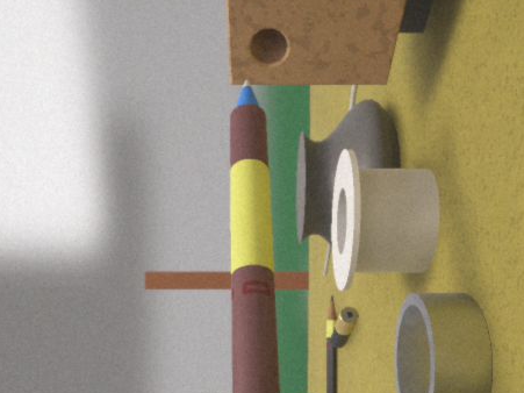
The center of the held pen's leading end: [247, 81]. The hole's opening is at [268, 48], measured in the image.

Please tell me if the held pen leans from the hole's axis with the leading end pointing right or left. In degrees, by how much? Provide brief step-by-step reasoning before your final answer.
Leading end at [247, 81]
50 mm back along its center line: [251, 222]
If it were straight, that would be at [245, 211]
The difference has a component of 5.8 px right
At about 4.14 px/mm, that's 5.8 / 4.14 = 1.4 mm
Its tail end leans asin(1.4 / 50) = 2° that way, so its leading end points left
Answer: Left, 2°
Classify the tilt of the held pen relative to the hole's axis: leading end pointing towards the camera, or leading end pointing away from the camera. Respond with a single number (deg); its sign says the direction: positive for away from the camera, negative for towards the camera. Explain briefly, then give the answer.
If it were straight, the held pen would be seen about 35° from end-on
It's seen about 39° from end-on
Its tail end leans 39 - 35 = 4° away from the camera, so its leading end points towards the camera
Answer: -4
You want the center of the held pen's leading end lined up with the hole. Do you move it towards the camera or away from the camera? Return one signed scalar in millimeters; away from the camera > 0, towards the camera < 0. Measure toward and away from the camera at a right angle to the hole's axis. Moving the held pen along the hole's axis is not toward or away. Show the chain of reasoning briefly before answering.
Leading end at [247, 81], hole at [268, 48]
Gap along the axis ≈ 9.6 mm
Pushed straight in, it lands at [247, 60]
Its miss has a component of 12.7 px away from the camera
Scale that way ≈ 3.22 px/mm
Offset = 12.7 / 3.22 = 3.9 mm
Answer: -3.9
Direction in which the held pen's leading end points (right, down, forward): [-0.03, -0.89, 0.45]
